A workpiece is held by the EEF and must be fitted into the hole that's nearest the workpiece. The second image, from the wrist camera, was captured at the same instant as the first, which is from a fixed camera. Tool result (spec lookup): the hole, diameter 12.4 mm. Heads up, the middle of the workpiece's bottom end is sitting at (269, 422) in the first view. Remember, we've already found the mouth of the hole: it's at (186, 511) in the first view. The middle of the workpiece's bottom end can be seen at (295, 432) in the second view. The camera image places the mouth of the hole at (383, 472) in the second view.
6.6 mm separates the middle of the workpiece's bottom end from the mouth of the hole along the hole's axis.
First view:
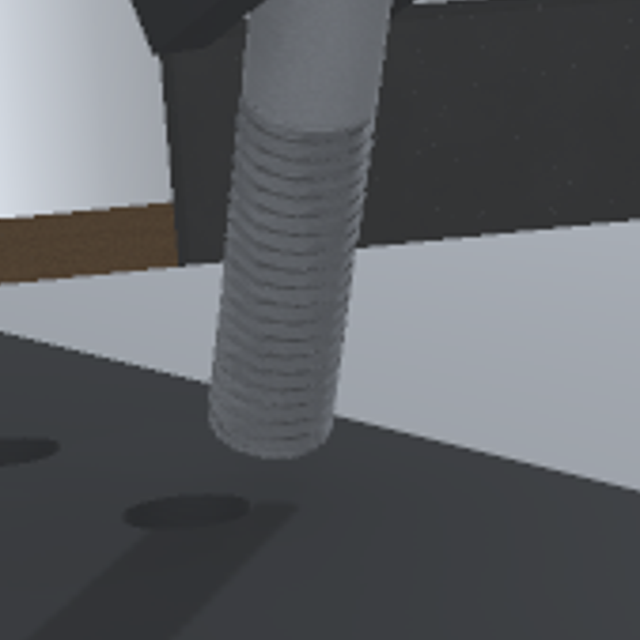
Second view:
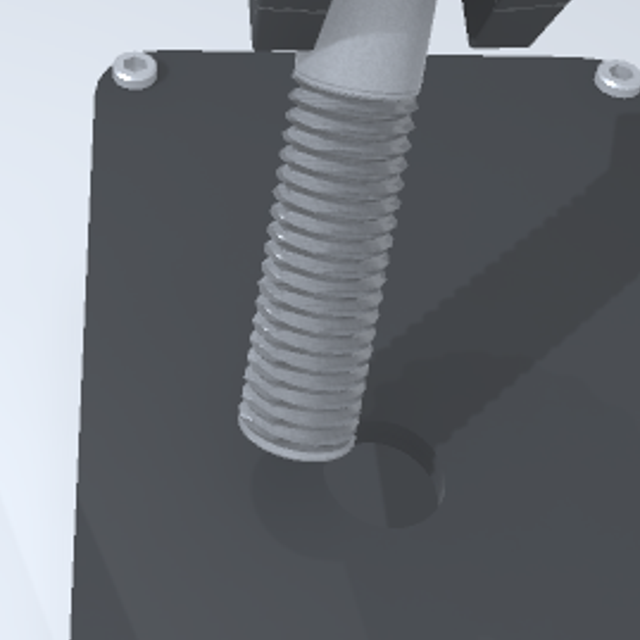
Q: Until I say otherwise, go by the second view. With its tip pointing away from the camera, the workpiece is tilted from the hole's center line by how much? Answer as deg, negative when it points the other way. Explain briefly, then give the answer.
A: If it were straight, the workpiece would be seen about 34° from end-on
It's seen about 62° from end-on
Its top leans 62 - 34 = 28° farther from the camera, so its tip points closer to the camera
Answer: -28

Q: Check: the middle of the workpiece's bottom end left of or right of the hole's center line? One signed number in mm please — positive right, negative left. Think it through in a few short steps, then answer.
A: Tip at (295, 432), hole at (383, 472)
Gap along the axis ≈ 6.6 mm
Pushed straight in, it lands at (288, 468)
Its miss has a component of 93.7 px left
Scale that way ≈ 10.03 px/mm
Offset = 93.7 / 10.03 = 9.3 mm
Answer: -9.3
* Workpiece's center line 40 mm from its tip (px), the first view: (313, 57)
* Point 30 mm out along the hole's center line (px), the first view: (157, 190)
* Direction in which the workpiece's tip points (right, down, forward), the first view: [-0.10, 0.74, 0.66]
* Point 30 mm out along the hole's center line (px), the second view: (434, 284)
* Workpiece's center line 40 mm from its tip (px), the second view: (363, 42)
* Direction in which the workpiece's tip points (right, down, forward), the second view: [-0.12, 0.96, 0.24]
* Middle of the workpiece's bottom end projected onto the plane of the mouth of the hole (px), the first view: (275, 490)
